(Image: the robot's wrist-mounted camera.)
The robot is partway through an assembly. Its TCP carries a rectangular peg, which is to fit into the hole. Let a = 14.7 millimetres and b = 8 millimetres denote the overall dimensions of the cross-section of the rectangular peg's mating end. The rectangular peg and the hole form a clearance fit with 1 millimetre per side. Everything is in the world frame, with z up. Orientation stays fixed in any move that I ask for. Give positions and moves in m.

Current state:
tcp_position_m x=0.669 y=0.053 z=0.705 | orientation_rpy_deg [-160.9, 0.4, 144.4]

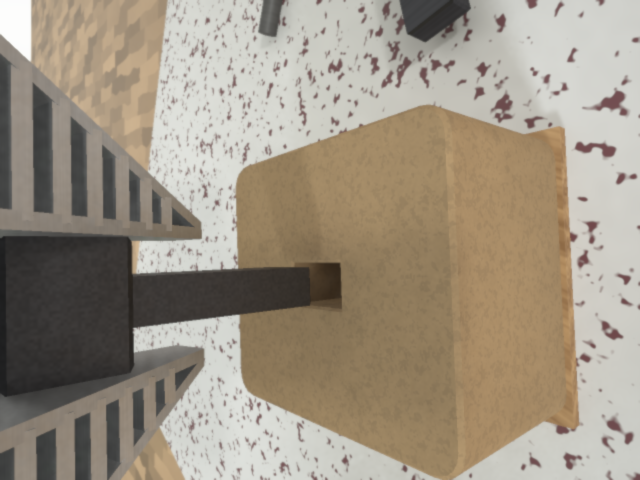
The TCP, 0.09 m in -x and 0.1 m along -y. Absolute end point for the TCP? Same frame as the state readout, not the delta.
x=0.579 y=-0.047 z=0.705

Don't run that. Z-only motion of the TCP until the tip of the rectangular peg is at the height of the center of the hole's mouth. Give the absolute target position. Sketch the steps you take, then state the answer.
Now at x=0.669 y=0.053 z=0.705
Move by x=0.000 y=0.000 z=-0.006
x: 0.669 + 0.000 = 0.669
y: 0.053 + 0.000 = 0.053
z: 0.705 - 0.006 = 0.699
Final answer: x=0.669 y=0.053 z=0.699

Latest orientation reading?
[-160.9, 0.4, 144.4]
